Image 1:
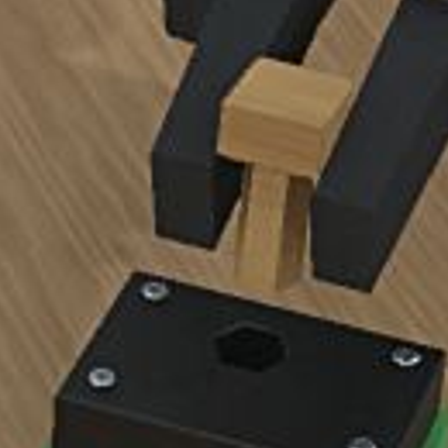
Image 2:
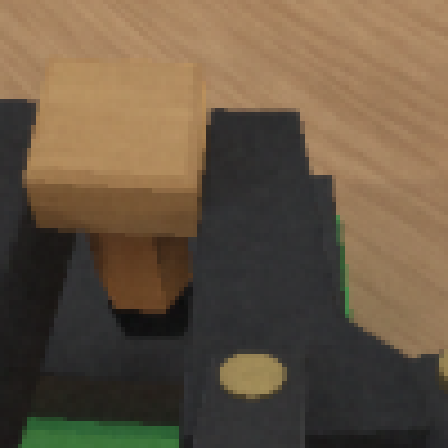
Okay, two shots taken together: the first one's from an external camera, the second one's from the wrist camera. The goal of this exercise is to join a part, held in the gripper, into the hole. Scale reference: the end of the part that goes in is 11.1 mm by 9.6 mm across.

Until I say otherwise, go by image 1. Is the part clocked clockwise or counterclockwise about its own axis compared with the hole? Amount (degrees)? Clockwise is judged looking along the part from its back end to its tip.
1° clockwise

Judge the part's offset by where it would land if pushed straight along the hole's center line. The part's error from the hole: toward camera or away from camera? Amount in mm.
Away from camera, 3.2 mm.

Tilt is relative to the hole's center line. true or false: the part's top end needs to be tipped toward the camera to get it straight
true

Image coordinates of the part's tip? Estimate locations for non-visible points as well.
[265, 274]

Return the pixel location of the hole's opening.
[250, 347]

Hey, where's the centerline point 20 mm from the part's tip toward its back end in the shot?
[280, 162]

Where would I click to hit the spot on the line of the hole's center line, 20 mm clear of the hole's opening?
[260, 244]

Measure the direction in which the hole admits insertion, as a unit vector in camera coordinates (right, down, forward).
[-0.14, 0.81, 0.57]

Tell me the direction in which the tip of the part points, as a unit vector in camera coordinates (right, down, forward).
[-0.16, 0.86, 0.49]

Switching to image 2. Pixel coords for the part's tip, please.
[143, 275]

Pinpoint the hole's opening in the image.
[155, 303]

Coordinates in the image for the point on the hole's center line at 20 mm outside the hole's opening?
[143, 214]

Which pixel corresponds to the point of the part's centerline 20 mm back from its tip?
[128, 188]

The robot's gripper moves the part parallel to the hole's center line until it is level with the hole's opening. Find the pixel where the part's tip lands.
[150, 324]

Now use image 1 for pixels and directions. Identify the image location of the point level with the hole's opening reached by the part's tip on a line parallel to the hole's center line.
[259, 335]
